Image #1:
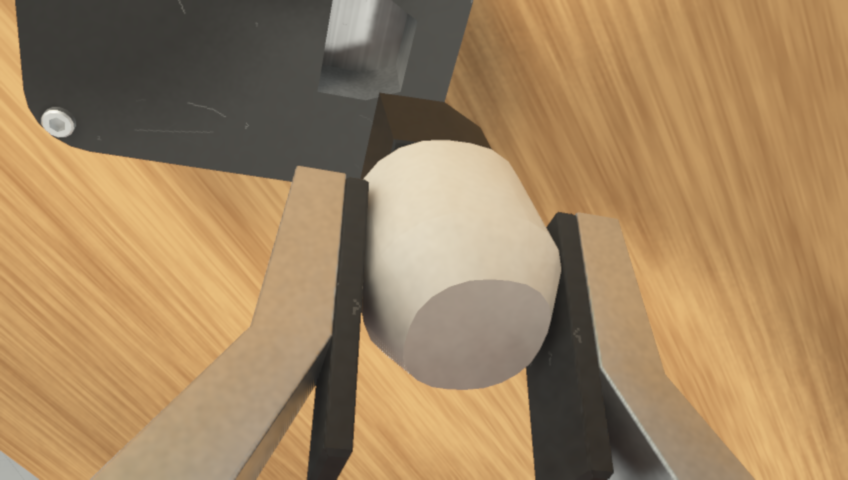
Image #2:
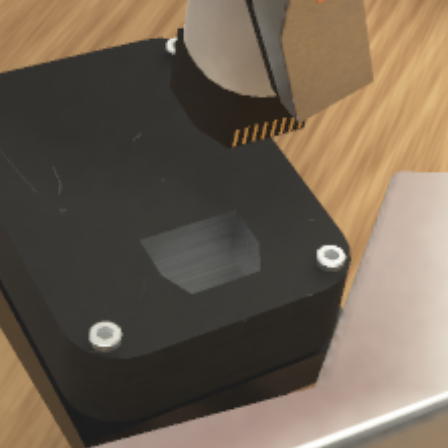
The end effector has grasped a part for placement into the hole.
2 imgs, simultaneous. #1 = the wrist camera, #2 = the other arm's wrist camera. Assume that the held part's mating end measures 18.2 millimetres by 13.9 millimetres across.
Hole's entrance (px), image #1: [367, 49]
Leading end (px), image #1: [416, 163]
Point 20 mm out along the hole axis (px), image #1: [372, 101]
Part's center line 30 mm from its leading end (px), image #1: [471, 321]
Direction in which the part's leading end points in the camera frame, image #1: [-0.19, -0.60, 0.78]
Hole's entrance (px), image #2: [207, 253]
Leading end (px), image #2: [244, 106]
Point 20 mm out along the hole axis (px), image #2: [216, 170]
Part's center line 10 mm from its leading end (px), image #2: [255, 58]
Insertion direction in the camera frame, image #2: [-0.19, 0.64, 0.74]
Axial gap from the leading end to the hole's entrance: 37.6 mm
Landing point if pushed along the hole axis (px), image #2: [224, 271]
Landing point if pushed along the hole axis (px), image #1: [396, 50]
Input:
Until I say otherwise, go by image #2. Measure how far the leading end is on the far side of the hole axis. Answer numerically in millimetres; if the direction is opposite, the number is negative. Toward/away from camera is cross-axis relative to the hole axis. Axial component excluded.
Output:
-3.7
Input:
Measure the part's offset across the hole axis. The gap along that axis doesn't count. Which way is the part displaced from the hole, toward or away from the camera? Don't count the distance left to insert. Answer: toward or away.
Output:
toward
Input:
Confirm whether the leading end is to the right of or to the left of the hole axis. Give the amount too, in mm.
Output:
Right, 3.3 mm
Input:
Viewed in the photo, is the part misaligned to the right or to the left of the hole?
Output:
Right
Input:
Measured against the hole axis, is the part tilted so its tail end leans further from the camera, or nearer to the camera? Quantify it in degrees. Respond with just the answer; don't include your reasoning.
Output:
Nearer, 3°
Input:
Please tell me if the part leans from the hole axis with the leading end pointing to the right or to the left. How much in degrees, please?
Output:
Left, 3°
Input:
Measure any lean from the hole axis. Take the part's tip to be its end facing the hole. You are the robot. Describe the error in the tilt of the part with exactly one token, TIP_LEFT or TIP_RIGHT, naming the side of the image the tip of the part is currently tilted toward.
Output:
TIP_LEFT
